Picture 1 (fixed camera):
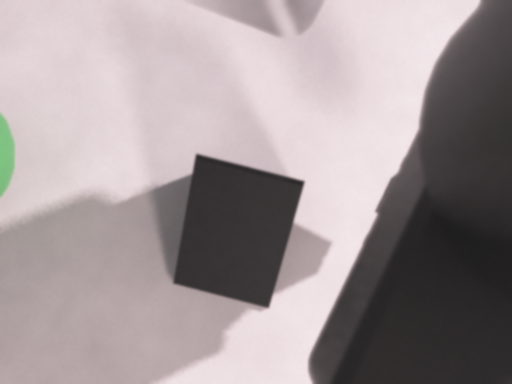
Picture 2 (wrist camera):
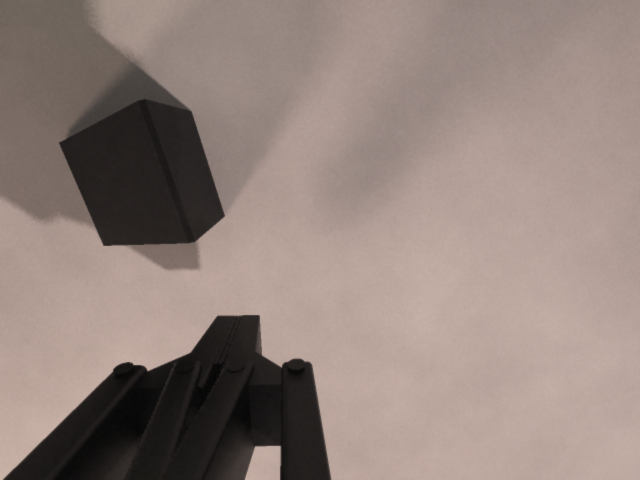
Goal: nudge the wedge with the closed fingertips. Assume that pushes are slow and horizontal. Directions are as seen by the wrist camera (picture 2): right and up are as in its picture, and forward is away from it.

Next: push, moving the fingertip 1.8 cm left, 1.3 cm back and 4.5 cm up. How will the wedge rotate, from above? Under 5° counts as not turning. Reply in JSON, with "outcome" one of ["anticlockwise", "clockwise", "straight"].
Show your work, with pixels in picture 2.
The push goes from (240, 339) to (171, 208).
In picture 2, it goes mostly up.
The center of mass is at (150, 180). Projected to the push's height, it's at (123, 186).
The push's line passes right of the center of mass.
Pushing up, right of the center of mass, turns it counterclockwise.
Answer: {"outcome": "anticlockwise"}
